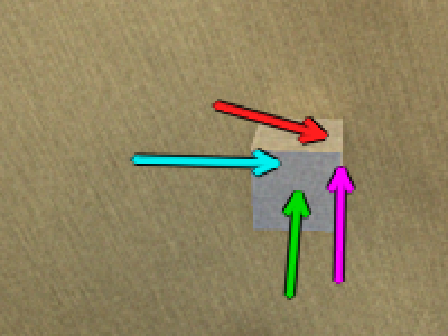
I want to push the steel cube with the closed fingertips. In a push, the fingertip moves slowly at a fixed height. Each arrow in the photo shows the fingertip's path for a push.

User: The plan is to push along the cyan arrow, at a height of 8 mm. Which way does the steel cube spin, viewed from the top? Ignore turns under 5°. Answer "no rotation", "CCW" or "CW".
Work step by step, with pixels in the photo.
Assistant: The push goes from (135, 159) to (274, 163).
In the photo, it goes mostly right.
The center of mass is at (299, 173). Projected to the push's height, it's at (300, 165).
The push's line passes through the center of mass.
Pushing right, through the center of mass, slides it with almost no turn.
Answer: no rotation
